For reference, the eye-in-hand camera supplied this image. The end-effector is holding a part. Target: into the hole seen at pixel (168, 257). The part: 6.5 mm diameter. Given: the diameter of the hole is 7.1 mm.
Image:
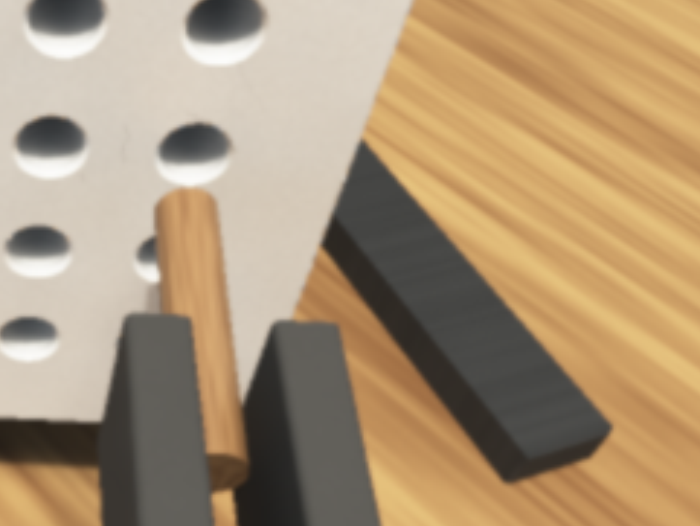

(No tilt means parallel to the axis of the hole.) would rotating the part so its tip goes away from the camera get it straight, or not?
yes
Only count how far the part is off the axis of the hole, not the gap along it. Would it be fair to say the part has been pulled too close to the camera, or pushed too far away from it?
pulled
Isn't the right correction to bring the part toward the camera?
No
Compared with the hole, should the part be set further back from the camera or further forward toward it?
Further back
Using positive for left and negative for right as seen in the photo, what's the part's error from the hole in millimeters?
-2 mm
